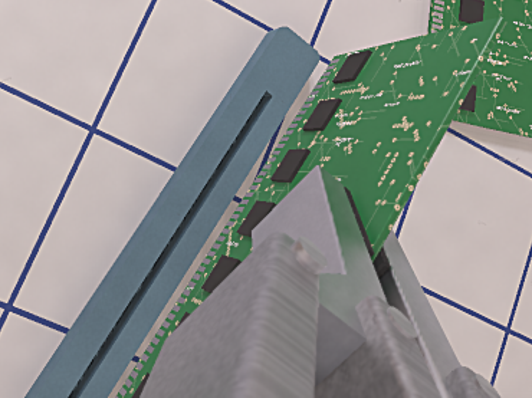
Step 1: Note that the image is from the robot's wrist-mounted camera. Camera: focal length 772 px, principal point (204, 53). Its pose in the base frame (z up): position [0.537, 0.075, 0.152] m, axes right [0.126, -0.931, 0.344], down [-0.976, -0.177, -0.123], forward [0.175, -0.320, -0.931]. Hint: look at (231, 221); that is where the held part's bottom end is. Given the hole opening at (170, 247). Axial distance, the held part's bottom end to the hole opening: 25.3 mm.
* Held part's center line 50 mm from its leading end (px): (349, 242)
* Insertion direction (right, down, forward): [-0.34, 0.12, 0.93]
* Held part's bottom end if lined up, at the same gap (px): (204, 259)
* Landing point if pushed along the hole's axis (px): (195, 213)

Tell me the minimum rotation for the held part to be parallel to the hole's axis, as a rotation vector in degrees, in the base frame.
[-2, -1, 0]

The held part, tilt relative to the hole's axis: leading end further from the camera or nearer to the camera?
Nearer

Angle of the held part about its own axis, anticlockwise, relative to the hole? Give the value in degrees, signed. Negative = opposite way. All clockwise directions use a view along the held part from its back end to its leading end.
-1.3

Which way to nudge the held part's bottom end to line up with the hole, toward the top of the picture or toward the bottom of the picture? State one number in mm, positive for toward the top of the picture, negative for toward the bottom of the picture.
-10

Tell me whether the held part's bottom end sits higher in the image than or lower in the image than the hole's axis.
Higher

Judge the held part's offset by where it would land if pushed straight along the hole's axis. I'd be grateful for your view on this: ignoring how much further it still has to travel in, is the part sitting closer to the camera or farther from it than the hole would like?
farther

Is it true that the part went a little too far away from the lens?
Yes

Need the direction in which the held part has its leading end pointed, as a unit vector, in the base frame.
[-0.01, 0.03, -1.00]
